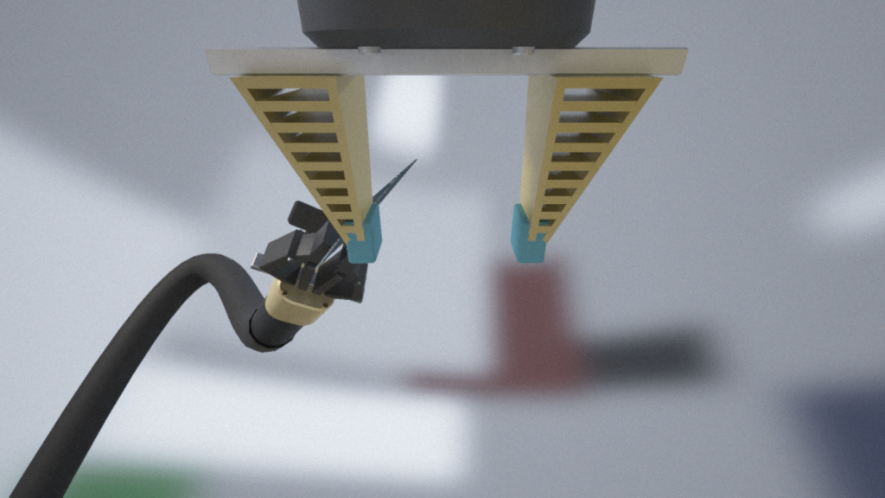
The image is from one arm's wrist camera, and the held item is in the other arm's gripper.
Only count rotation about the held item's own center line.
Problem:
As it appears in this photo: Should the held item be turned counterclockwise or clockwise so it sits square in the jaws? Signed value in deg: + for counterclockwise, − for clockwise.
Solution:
26
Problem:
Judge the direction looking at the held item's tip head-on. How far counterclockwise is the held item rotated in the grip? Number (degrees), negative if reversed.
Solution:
-26
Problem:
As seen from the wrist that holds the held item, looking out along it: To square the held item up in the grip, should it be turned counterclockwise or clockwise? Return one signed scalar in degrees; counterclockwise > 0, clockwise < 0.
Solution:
-26
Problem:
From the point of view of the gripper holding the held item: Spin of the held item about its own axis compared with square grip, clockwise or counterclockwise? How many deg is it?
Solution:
26 degrees counterclockwise
